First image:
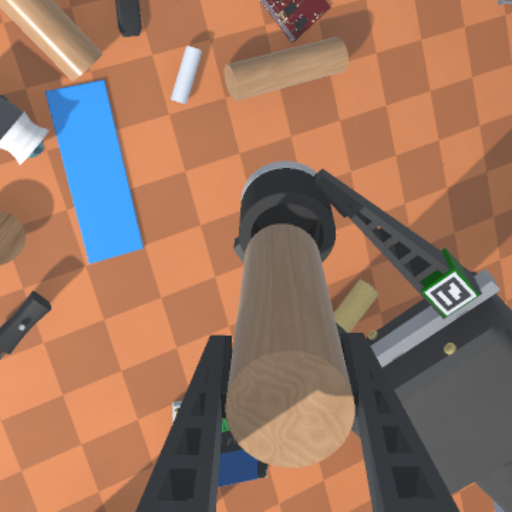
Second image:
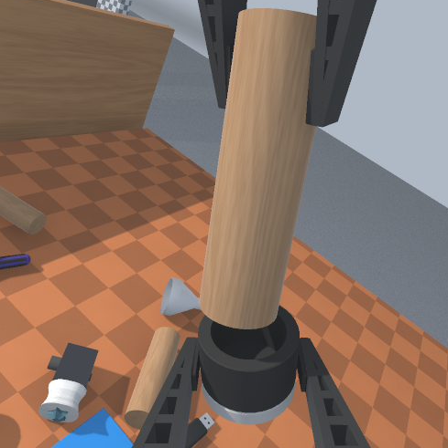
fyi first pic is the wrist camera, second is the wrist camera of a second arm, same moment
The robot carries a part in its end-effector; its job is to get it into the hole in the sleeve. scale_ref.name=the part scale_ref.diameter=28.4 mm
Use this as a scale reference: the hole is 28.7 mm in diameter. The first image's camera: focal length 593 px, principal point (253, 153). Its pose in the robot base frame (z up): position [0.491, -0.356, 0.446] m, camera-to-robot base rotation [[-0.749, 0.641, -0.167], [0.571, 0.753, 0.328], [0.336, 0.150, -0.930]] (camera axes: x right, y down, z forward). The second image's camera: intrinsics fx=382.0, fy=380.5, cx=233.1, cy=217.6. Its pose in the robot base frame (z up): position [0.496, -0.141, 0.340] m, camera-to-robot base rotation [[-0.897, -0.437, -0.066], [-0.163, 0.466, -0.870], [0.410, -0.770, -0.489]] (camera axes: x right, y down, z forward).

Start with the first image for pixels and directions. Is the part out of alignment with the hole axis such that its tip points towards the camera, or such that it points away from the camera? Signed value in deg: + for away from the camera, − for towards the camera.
14

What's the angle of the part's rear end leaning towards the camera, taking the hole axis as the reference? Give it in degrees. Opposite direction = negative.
14

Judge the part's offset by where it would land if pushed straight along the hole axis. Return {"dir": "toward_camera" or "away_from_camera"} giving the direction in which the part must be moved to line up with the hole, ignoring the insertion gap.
{"dir": "toward_camera"}
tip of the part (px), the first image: (282, 260)
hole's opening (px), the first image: (287, 235)
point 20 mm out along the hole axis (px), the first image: (289, 265)
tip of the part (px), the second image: (238, 306)
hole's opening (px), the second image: (248, 329)
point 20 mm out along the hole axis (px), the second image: (248, 287)
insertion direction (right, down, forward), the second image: [0.01, 0.88, 0.47]
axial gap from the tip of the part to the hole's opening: 12 mm
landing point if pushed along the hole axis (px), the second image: (238, 330)
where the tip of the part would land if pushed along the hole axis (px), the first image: (281, 242)

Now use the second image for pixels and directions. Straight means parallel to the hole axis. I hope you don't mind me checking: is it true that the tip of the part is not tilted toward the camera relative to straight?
No
